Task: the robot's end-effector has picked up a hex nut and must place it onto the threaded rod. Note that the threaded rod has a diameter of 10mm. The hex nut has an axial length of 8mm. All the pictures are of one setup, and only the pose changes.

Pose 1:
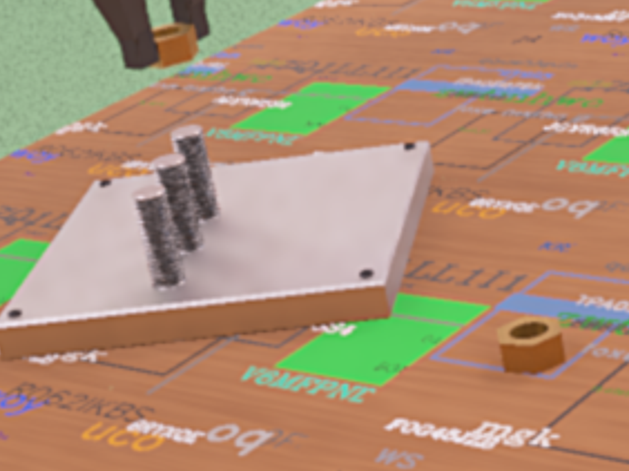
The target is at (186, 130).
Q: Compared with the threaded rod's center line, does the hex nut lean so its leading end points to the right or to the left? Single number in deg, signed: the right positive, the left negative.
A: 0.0

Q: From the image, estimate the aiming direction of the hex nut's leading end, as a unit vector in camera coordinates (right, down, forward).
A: [0.15, 0.91, 0.38]

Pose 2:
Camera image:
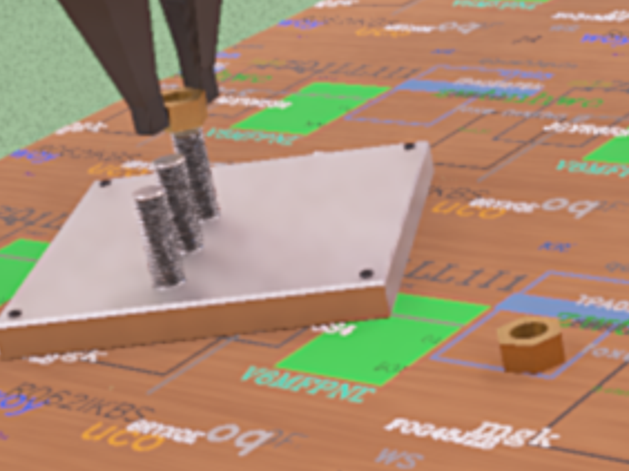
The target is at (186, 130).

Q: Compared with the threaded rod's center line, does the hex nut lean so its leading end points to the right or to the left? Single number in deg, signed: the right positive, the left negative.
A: -3.7

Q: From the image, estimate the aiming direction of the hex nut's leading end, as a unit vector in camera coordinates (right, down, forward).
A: [0.09, 0.92, 0.39]

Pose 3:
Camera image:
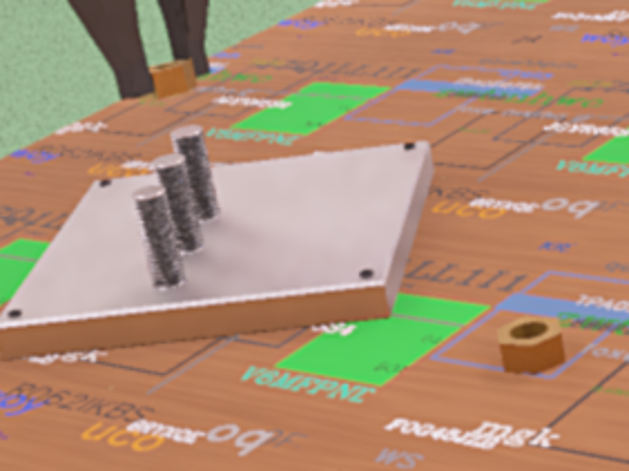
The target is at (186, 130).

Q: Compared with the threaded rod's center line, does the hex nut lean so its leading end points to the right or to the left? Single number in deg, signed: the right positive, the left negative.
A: 0.7

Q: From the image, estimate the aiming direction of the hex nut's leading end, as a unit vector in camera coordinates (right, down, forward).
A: [0.19, 0.95, 0.24]

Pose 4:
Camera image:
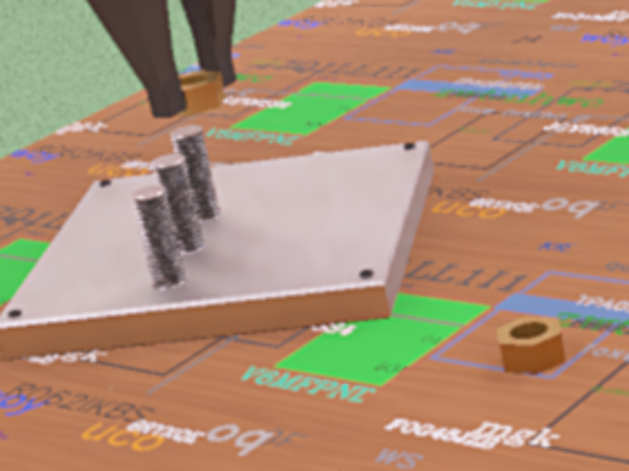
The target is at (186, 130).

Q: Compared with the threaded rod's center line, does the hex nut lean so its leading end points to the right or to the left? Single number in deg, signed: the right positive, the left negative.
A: 0.0

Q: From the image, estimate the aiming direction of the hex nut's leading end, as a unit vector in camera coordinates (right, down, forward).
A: [0.15, 0.91, 0.38]

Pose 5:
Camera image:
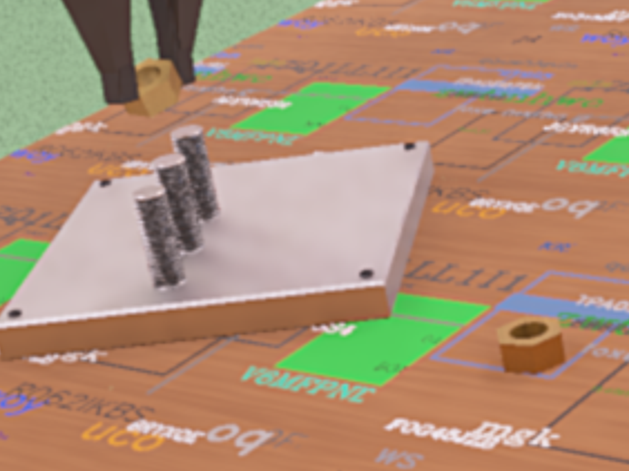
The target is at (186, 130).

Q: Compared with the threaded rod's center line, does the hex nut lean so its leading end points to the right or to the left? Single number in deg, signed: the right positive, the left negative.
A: 12.0

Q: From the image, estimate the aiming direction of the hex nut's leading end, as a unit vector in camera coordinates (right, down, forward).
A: [0.29, 0.71, 0.64]
